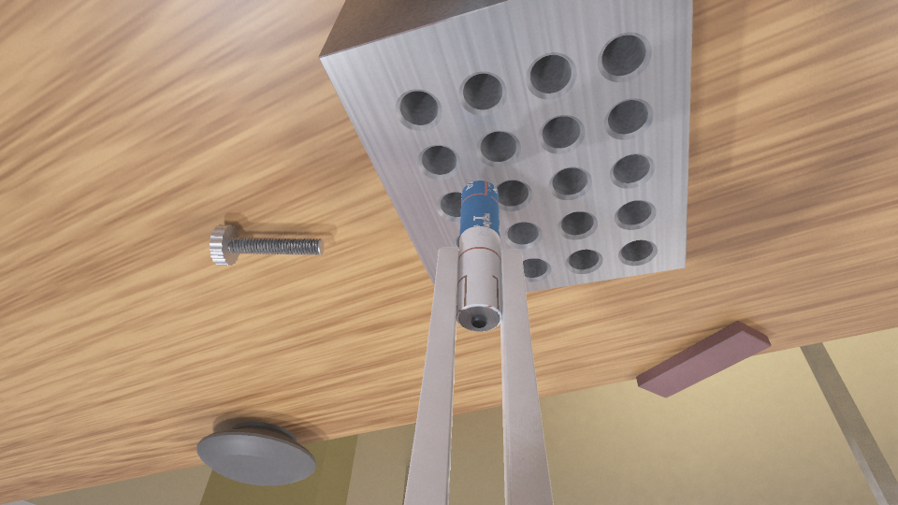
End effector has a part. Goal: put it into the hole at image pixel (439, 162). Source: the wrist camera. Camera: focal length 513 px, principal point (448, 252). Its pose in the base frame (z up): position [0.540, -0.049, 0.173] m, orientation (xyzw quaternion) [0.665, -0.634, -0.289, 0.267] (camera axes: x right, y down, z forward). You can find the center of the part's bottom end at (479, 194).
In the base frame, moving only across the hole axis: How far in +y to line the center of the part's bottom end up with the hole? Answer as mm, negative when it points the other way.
13
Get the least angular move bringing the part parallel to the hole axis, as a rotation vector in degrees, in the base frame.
[0, 0, 0]
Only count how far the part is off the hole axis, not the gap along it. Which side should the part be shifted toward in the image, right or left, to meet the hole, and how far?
Left, 13 mm
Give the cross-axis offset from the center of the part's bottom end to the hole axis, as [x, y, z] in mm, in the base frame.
[-1.0, 12.6, 0.0]
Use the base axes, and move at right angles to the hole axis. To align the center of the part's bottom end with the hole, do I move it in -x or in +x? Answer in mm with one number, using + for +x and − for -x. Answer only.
-1
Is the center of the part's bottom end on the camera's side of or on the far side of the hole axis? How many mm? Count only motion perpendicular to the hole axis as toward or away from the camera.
Camera's side, 1 mm
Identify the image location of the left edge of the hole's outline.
(421, 162)
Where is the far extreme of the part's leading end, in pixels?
(478, 207)
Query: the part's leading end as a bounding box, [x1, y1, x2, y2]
[462, 180, 497, 207]
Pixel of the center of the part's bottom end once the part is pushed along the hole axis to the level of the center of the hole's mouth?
(480, 162)
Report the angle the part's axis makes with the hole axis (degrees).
0 degrees
